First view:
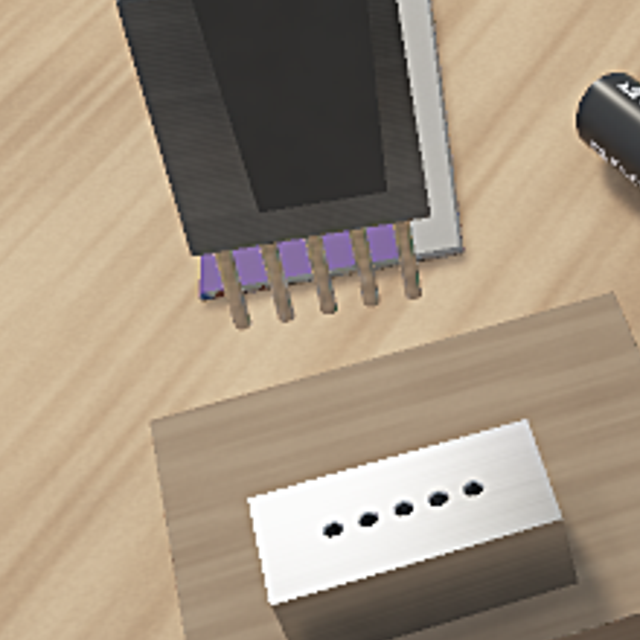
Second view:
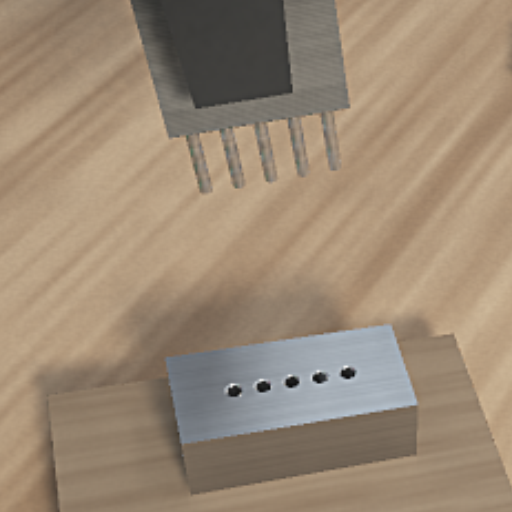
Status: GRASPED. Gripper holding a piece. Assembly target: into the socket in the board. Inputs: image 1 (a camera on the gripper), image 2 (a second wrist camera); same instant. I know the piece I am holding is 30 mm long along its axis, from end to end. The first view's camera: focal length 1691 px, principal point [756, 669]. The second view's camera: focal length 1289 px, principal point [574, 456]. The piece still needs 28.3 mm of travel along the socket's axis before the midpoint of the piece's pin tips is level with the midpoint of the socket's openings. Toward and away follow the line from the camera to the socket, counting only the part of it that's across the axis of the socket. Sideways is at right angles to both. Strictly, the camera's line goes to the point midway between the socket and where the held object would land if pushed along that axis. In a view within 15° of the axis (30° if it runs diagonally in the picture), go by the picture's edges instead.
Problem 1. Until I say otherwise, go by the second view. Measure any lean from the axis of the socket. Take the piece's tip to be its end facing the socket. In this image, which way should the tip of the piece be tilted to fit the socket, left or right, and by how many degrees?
Left, 6 degrees
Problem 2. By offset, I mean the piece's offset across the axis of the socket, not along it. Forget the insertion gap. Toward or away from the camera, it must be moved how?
Toward the camera
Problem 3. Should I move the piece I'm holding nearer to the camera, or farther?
I should move it nearer.
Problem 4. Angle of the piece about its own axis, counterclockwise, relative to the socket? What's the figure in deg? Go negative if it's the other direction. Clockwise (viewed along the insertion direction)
-1
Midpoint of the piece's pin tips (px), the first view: [329, 309]
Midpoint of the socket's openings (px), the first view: [403, 508]
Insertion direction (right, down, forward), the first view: [0.07, 0.60, 0.80]
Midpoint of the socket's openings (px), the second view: [291, 381]
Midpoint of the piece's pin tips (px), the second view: [271, 178]
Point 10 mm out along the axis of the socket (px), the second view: [286, 323]
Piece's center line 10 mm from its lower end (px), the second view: [255, 101]
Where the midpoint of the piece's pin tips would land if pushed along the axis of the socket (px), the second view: [286, 359]
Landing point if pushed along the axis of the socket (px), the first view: [410, 535]
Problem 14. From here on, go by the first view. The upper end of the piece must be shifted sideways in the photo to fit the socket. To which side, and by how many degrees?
Left, 6°
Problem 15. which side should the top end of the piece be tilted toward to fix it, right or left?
left
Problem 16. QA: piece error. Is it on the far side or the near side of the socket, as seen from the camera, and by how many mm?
Near side, 3.7 mm
